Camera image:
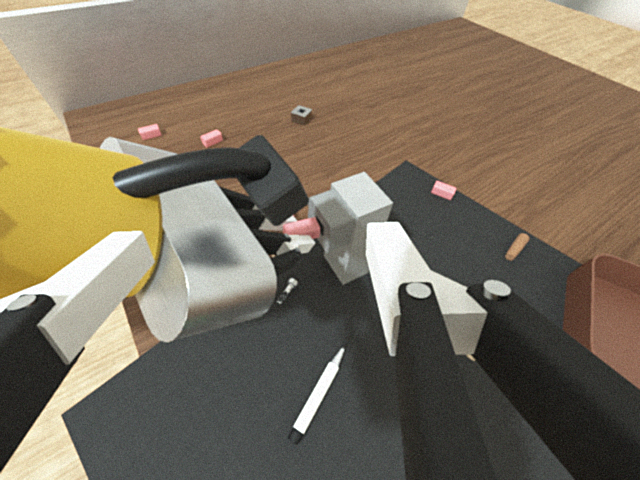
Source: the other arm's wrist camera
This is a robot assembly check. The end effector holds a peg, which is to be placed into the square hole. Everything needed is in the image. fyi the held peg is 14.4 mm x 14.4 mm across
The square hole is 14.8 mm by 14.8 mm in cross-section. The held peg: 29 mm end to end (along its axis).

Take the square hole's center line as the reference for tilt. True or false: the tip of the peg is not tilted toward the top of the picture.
True
